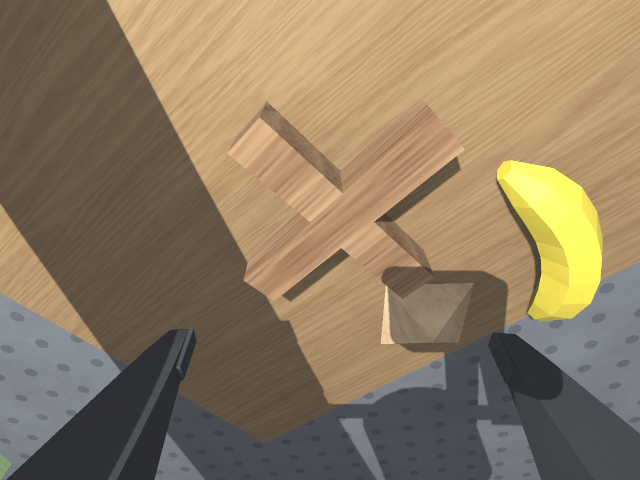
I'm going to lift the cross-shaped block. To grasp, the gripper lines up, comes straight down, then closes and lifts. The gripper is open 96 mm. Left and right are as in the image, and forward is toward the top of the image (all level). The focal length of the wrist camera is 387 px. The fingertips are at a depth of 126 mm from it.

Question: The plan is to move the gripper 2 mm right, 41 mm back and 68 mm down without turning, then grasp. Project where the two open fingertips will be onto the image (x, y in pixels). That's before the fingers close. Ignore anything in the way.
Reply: [247, 289] and [428, 292]

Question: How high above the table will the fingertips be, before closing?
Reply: 14 mm

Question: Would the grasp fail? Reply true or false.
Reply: true
